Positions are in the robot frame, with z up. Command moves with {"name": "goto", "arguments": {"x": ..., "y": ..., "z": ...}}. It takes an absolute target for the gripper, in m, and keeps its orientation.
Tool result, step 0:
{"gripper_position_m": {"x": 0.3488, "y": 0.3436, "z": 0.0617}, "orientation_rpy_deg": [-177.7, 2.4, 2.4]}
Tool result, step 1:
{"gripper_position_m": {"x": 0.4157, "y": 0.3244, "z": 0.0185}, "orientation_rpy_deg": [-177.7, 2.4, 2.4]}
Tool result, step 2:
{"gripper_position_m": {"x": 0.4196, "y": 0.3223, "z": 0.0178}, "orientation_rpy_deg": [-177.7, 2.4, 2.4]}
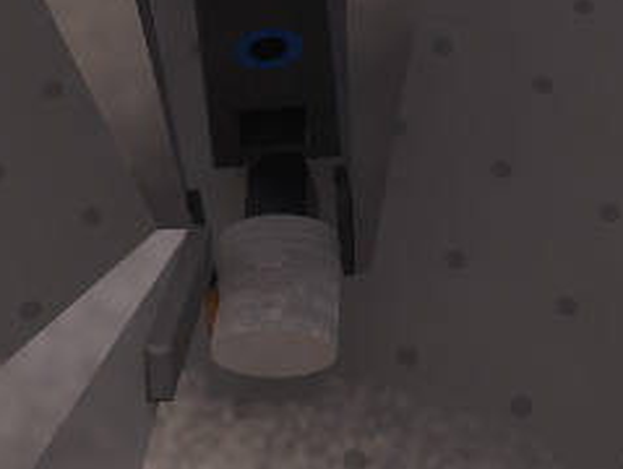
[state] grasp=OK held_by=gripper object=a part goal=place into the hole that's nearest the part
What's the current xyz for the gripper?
{"x": 0.4196, "y": 0.3223, "z": 0.0178}

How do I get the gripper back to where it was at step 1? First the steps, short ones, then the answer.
Now at {"x": 0.4196, "y": 0.3223, "z": 0.0178}
Move by {"x": -0.0039, "y": 0.0021, "z": 0.0007}
x: 0.4196 - 0.0039 = 0.4157
y: 0.3223 + 0.0021 = 0.3244
z: 0.0178 + 0.0007 = 0.0185
=> {"name": "goto", "arguments": {"x": 0.4157, "y": 0.3244, "z": 0.0185}}

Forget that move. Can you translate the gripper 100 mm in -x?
{"name": "goto", "arguments": {"x": 0.3196, "y": 0.3223, "z": 0.0178}}
